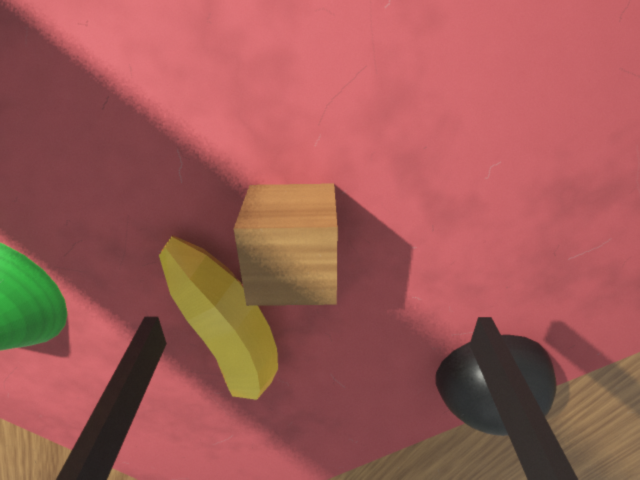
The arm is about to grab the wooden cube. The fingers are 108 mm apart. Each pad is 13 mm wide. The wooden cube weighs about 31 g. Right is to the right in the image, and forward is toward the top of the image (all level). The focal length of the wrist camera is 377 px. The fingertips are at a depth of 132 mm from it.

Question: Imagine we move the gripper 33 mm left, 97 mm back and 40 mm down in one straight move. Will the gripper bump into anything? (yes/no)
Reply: no

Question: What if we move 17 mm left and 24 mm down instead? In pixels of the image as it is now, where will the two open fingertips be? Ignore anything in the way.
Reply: [143, 283] and [410, 283]
